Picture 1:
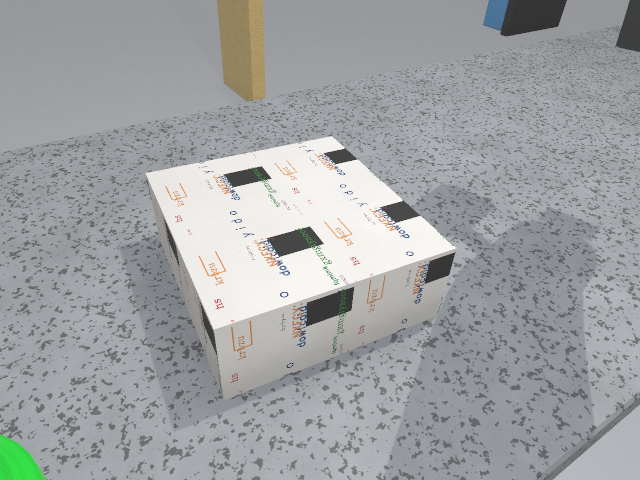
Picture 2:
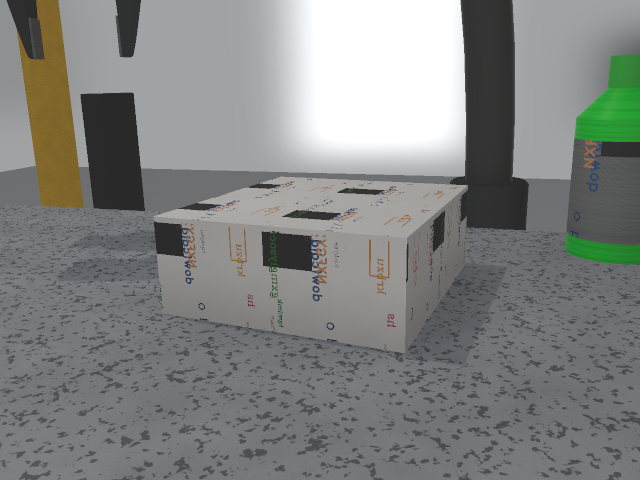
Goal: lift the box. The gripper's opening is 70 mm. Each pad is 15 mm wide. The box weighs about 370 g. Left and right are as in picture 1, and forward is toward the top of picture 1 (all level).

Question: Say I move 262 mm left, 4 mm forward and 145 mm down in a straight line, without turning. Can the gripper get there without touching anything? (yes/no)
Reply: no
